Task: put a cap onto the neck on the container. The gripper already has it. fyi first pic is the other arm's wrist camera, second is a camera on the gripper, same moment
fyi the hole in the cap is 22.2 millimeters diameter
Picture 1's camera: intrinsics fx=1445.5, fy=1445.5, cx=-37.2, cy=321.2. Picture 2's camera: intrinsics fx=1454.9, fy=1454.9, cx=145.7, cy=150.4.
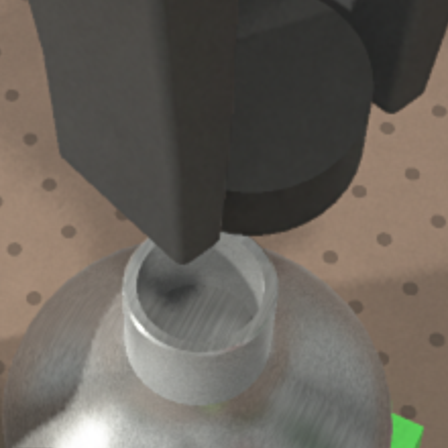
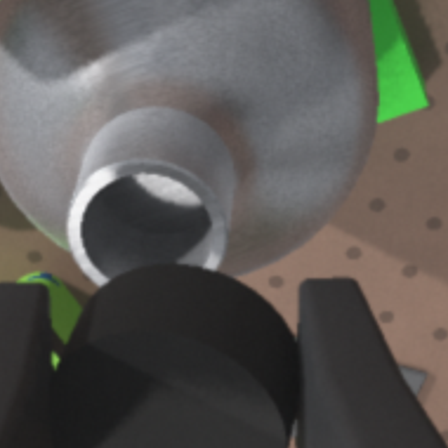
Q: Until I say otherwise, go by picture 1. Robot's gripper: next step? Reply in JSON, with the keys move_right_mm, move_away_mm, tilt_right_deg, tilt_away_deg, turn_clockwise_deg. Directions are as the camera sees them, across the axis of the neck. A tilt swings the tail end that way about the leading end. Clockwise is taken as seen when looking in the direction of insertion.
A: {"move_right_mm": -5.4, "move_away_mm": -5.4, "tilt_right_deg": 2, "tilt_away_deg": 8, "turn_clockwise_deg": 0}
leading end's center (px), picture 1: [253, 137]
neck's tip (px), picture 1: [200, 285]
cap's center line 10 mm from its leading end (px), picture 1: [253, 99]
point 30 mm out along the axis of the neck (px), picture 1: [205, 169]
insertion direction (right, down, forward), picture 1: [0.12, 0.45, 0.89]
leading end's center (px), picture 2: [187, 360]
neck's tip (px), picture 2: [146, 234]
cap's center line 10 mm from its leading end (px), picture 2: [168, 416]
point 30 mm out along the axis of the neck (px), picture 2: [119, 359]
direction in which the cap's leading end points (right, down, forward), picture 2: [0.22, -0.47, 0.85]
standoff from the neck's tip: 29.4 mm
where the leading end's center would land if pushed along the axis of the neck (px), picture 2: [204, 237]
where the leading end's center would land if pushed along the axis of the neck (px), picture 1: [241, 254]
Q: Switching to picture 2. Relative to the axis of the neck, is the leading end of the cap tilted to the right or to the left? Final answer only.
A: right
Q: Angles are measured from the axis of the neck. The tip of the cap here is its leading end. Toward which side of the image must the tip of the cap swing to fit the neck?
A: Left
